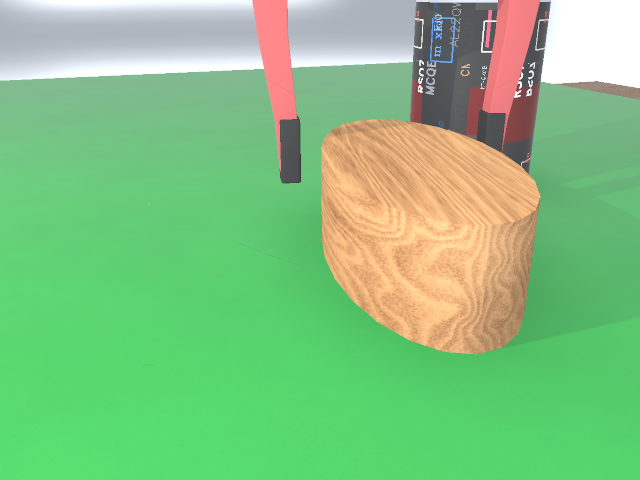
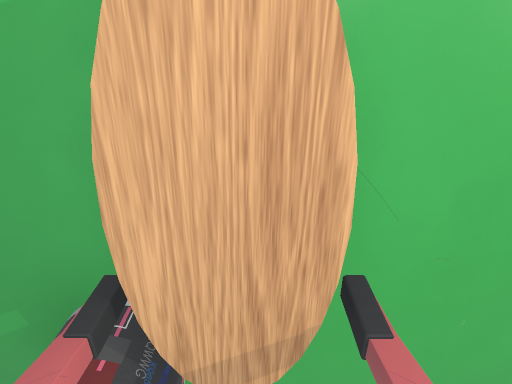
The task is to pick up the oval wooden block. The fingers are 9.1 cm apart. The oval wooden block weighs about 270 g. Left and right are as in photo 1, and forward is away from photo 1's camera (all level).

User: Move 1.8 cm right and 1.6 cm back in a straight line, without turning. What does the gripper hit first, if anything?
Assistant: The oval wooden block
